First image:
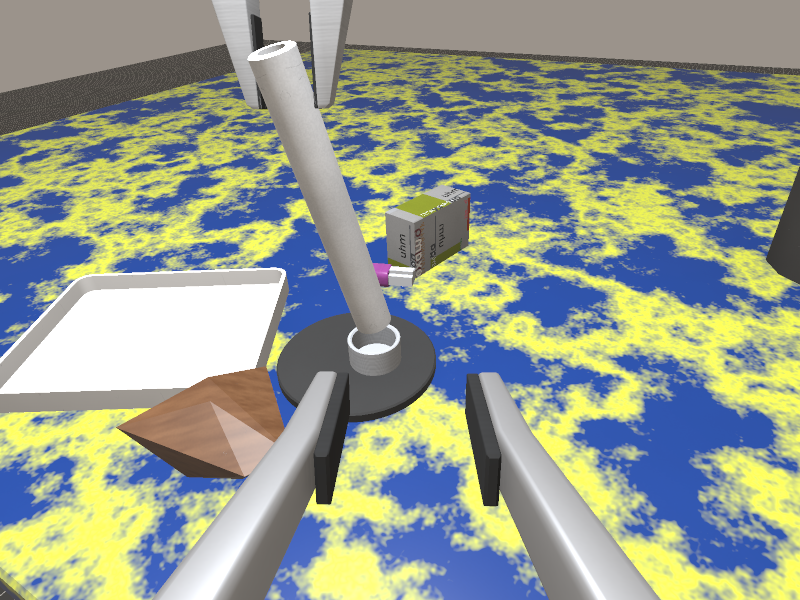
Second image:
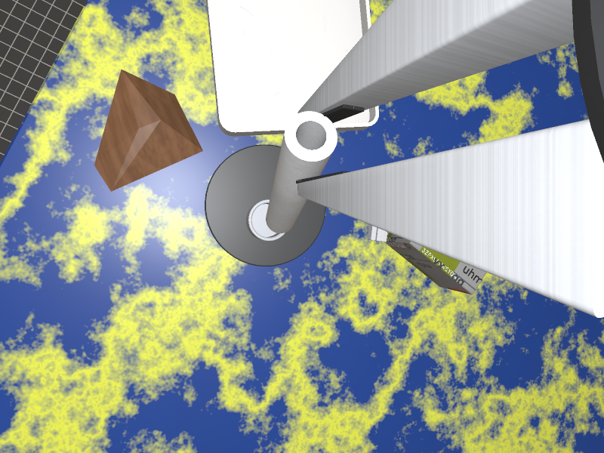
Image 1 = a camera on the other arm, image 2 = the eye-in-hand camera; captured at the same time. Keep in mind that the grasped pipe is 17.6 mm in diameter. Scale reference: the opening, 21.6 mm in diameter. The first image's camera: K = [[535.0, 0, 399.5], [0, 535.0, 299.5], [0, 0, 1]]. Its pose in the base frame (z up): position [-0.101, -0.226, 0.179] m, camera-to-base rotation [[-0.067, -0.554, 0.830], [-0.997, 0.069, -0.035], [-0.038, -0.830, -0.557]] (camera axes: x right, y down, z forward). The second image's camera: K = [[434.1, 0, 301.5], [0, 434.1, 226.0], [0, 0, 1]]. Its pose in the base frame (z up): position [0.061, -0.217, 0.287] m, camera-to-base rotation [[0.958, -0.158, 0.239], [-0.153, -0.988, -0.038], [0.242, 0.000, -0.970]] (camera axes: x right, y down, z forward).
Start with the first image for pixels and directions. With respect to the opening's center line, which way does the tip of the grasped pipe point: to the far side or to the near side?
Far side
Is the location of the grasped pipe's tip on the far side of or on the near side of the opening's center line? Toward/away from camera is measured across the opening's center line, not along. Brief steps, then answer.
Tip at (373, 321), opening at (373, 337)
Gap along the axis ≈ 5.3 mm
Pushed straight in, it lands at (374, 330)
Its miss has a component of 7.2 px to the far side
Scale that way ≈ 1.23 px/mm
Offset = 7.2 / 1.23 = 5.9 mm
=> Far side
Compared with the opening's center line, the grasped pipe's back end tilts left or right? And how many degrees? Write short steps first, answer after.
Tip at (373, 321)
50 mm back along its center line: (342, 237)
If it were straight, that would be at (366, 229)
The difference has a component of 24.5 px left
At about 2.29 px/mm, that's 24.5 / 2.29 = 10.7 mm
Its back end leans asin(10.7 / 50) = 12° that way, so its tip points right
=> Left, 12°
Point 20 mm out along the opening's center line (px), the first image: (371, 303)
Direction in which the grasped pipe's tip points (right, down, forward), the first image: [0.24, 0.75, 0.62]
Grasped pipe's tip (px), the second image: (280, 219)
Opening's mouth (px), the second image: (269, 220)
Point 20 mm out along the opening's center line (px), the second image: (275, 219)
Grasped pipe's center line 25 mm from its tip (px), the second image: (283, 209)
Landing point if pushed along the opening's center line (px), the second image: (278, 219)
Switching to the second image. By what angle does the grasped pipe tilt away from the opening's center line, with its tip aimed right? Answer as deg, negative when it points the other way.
6
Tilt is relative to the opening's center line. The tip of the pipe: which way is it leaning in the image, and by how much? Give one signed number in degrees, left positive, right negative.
-6°
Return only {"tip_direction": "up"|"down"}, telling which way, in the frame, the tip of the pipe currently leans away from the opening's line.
{"tip_direction": "down"}
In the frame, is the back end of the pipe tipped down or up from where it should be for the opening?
up
